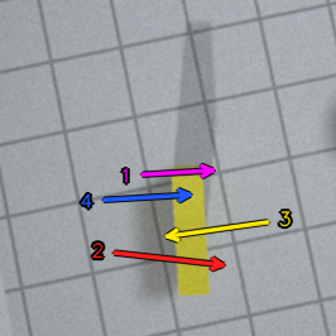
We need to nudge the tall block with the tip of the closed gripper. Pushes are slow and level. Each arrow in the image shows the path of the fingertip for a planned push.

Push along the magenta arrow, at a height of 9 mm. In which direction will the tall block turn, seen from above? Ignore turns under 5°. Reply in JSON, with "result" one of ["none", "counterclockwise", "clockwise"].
{"result": "clockwise"}
